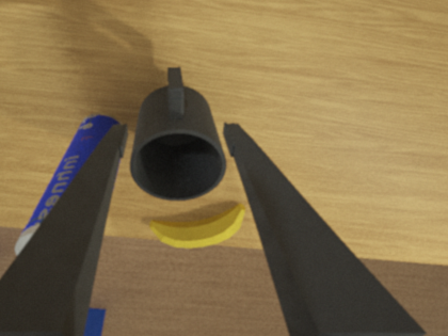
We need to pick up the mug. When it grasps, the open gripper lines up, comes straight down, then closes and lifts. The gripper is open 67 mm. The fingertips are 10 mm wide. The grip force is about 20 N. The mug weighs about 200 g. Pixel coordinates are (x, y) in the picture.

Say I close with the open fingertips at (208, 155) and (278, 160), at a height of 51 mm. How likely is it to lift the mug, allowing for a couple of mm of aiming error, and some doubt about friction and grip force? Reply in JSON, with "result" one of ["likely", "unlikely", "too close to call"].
{"result": "likely"}
